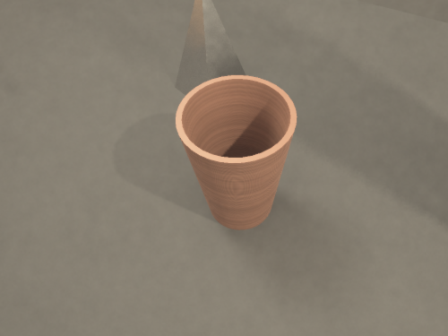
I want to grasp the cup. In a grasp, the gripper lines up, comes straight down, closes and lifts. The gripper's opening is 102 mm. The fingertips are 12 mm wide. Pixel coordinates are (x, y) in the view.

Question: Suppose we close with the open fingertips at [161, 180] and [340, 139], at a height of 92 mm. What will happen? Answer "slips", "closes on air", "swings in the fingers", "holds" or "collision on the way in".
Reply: slips
